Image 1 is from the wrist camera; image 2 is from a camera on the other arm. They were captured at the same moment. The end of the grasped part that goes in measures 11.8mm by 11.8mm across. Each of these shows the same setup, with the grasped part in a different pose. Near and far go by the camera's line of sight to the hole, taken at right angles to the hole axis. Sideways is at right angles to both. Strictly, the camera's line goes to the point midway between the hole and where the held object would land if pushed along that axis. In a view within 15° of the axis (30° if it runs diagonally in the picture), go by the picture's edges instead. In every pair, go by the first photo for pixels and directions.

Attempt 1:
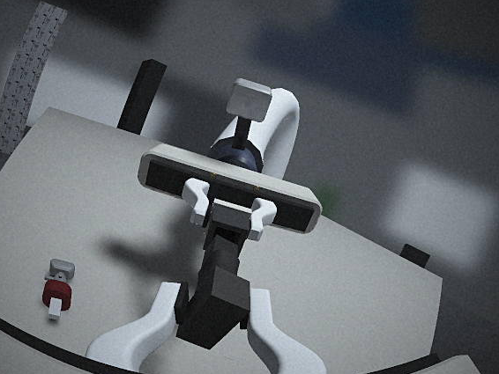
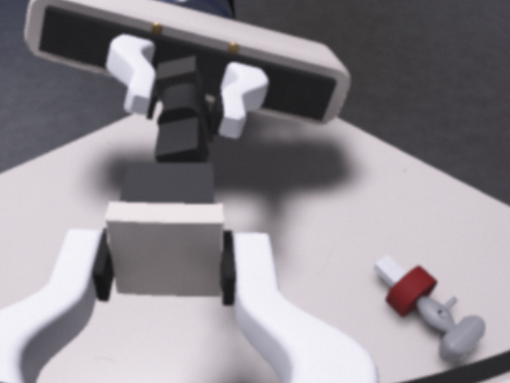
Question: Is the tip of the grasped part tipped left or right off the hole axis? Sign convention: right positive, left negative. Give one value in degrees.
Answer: 0.0

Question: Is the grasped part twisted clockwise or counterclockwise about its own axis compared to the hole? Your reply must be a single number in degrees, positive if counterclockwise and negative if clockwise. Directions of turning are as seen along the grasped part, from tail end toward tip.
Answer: -13.4

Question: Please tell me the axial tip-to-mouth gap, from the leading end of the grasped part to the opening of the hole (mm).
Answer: 10

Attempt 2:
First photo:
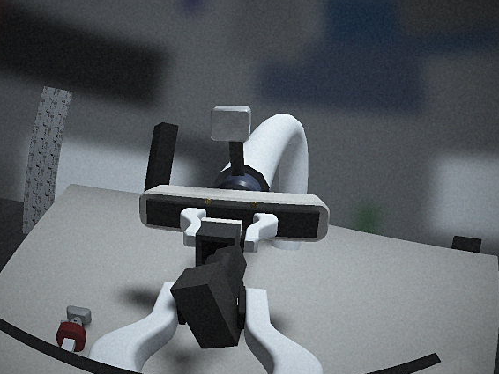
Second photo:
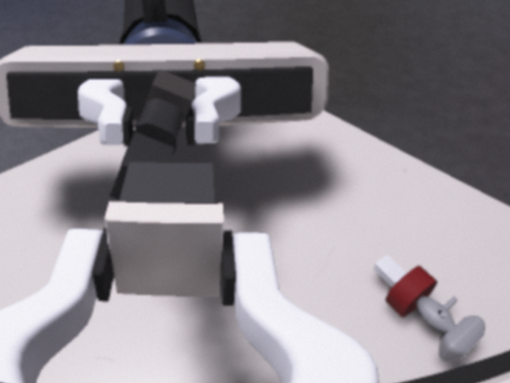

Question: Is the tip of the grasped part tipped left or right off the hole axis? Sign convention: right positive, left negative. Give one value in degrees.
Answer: 3.5

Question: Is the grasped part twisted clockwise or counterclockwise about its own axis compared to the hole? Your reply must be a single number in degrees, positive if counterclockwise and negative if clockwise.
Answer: 22.3

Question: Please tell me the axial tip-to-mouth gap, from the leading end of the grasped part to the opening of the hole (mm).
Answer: 2

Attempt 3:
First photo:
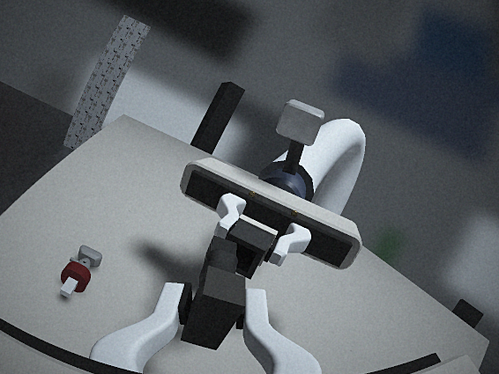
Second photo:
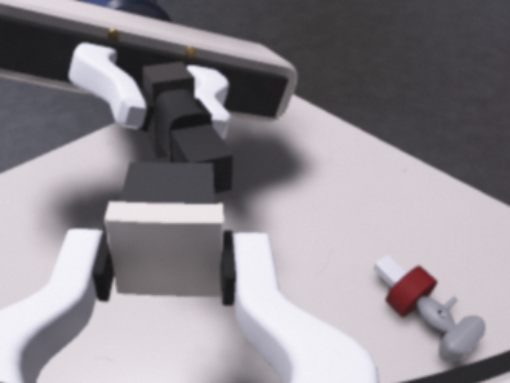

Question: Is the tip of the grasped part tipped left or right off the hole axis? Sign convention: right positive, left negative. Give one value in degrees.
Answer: -18.0

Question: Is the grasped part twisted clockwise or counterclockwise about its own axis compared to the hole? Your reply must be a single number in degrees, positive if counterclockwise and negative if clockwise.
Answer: -1.2

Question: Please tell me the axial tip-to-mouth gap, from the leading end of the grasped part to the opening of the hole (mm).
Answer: 4

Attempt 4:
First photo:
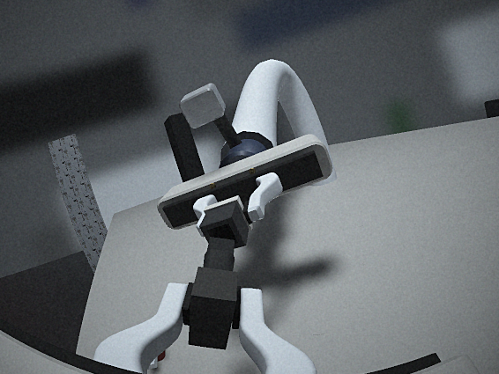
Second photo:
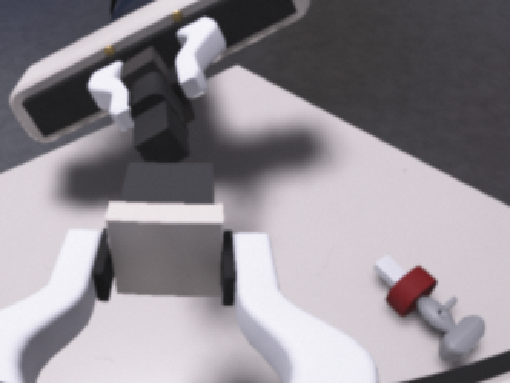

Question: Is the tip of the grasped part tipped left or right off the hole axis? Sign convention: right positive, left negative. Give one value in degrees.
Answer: -5.1

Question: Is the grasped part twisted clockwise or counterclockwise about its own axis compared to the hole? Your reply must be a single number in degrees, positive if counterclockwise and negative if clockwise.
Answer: -31.5

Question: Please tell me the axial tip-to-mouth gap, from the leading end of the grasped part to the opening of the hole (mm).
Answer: 16

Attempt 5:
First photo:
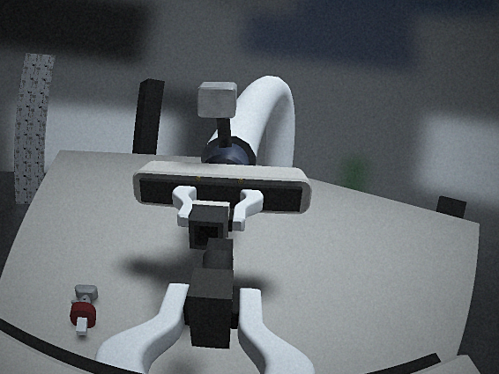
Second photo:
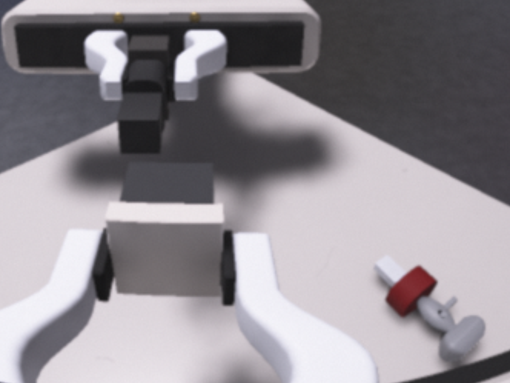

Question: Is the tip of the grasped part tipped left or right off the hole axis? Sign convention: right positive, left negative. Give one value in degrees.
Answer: -1.1

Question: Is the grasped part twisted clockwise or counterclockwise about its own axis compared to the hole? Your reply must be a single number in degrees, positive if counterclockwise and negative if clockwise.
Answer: 0.0

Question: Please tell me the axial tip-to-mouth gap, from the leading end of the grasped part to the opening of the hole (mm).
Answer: 19

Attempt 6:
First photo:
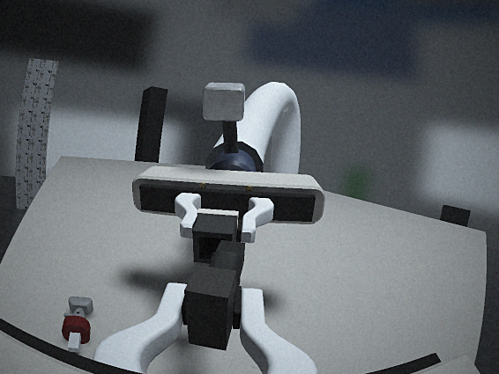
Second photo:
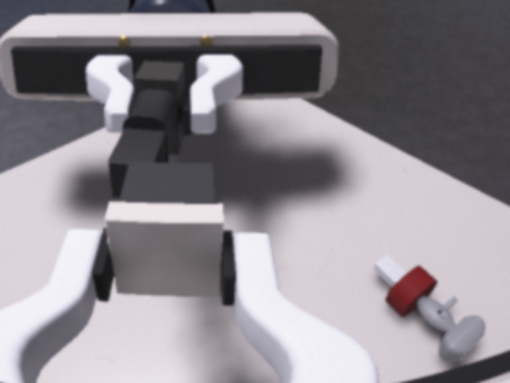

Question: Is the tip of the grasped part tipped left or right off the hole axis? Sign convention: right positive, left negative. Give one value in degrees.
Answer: 6.2

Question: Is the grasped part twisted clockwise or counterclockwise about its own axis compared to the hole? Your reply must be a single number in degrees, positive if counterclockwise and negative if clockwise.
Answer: 0.2

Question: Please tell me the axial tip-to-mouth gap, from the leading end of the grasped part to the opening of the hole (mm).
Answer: 3
